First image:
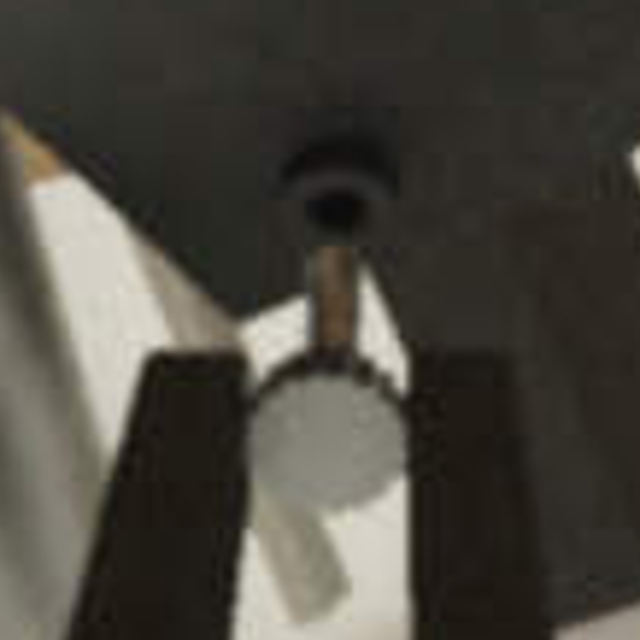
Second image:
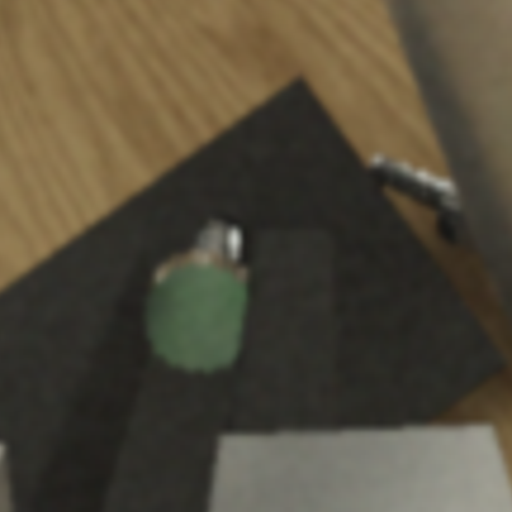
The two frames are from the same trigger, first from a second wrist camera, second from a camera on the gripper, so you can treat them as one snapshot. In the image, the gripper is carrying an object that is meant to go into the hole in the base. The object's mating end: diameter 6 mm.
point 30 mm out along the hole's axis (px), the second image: (207, 234)
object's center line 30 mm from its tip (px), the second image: (201, 312)
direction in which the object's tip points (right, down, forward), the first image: [0.02, -0.33, 0.94]
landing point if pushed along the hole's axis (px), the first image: (339, 213)
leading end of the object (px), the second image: (218, 239)
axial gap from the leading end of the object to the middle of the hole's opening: 0.8 cm
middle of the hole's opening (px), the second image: (222, 240)
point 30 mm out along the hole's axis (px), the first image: (326, 443)
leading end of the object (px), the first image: (336, 269)
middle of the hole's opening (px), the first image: (338, 213)

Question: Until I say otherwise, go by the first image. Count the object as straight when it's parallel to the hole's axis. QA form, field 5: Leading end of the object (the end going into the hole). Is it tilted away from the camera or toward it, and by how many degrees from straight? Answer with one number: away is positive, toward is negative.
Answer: 19.3°

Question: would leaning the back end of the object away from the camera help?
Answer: yes
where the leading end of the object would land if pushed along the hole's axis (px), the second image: (222, 241)
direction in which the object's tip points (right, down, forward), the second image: [-0.02, -0.27, 0.96]
